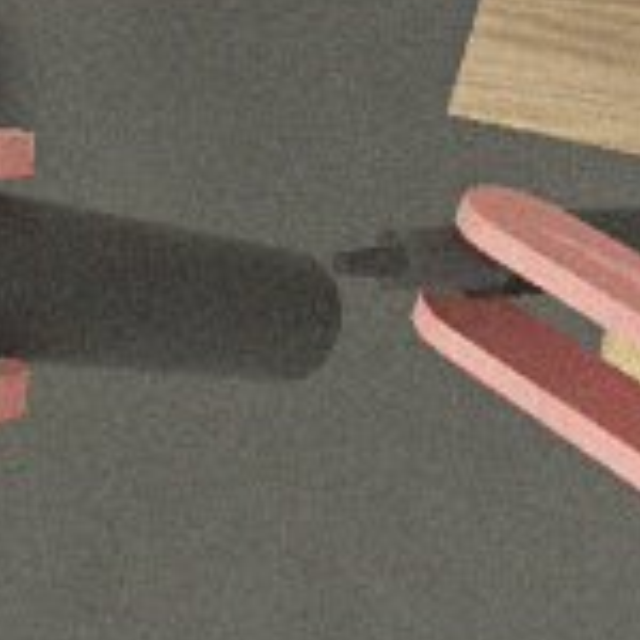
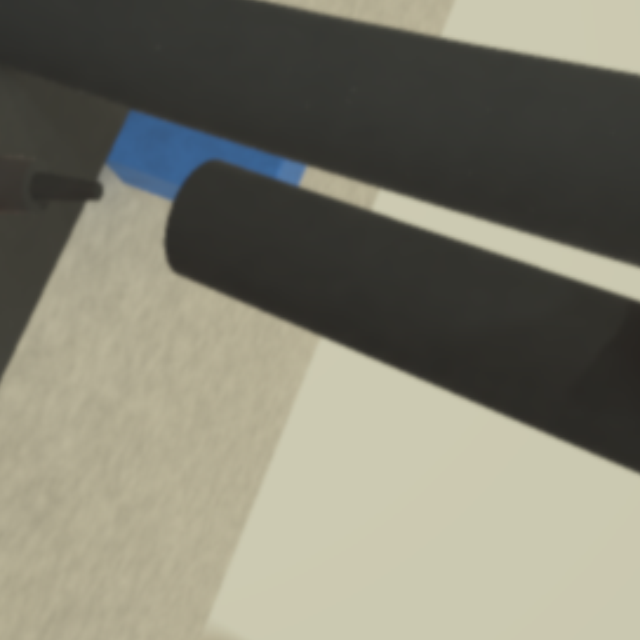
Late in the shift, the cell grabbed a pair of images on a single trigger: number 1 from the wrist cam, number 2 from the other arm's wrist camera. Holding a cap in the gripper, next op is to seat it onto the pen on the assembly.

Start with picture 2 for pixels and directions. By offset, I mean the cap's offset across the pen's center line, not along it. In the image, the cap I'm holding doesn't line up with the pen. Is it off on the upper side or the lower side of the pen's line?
lower
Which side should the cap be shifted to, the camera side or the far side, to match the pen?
The far side, 8.5 mm.
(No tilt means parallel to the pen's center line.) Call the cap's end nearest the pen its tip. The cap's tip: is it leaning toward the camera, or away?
away
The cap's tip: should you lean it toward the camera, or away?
toward
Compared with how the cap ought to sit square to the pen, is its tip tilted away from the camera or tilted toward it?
Away from the camera
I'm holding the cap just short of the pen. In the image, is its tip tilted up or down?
Up
